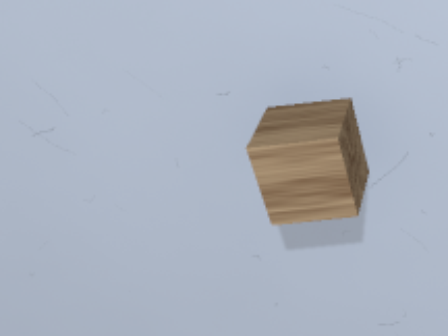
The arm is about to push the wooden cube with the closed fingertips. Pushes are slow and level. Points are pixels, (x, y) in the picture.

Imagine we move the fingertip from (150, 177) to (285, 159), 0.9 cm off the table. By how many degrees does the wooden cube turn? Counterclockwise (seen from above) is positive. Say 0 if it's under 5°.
0

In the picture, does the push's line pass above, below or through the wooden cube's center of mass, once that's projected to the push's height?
Through it
